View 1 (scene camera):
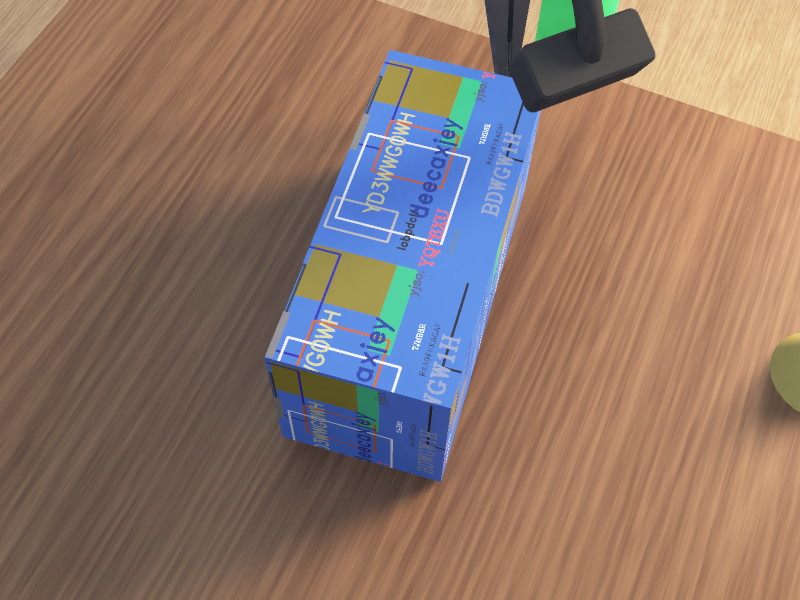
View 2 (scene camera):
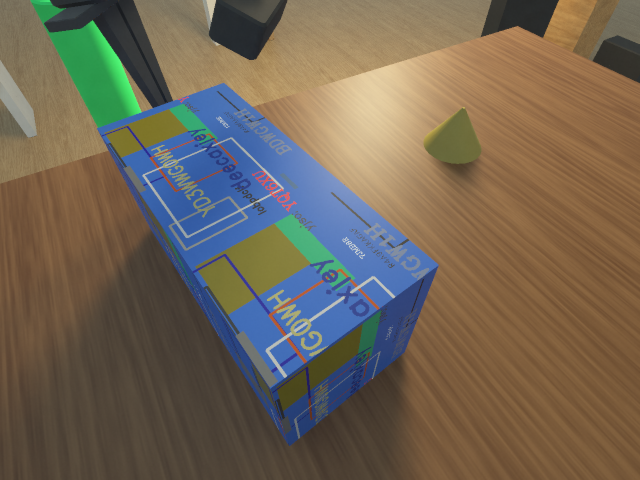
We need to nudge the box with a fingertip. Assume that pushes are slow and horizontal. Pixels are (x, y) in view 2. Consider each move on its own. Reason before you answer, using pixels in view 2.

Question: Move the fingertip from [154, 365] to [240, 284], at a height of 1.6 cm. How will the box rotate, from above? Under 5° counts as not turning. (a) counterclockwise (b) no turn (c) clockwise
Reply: Center of mass: [252, 241]
Looking along the push, its line passes 0.2 cm left of the center of mass.
That leaves almost no lever to turn it.
Answer: b

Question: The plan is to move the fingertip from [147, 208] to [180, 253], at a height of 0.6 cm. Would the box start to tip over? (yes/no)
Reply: Center of mass: [252, 241]
The push is 0.6 cm up, and the edge of the base is 10.7 cm past the center of mass.
Tipping takes table friction over about 17.8, and most tables have less.
Answer: no

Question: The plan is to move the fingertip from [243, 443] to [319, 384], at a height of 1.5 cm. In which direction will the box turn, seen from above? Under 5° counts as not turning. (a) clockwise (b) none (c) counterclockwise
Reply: Center of mass: [252, 241]
Looking along the push, its line passes 9.0 cm right of the center of mass.
Pushing on the right turns it counterclockwise.
Answer: c

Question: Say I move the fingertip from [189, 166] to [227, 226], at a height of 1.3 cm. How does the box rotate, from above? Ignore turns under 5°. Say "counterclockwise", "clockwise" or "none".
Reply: Center of mass: [252, 241]
Looking along the push, its line passes 0.2 cm right of the center of mass.
That leaves almost no lever to turn it.
Answer: none
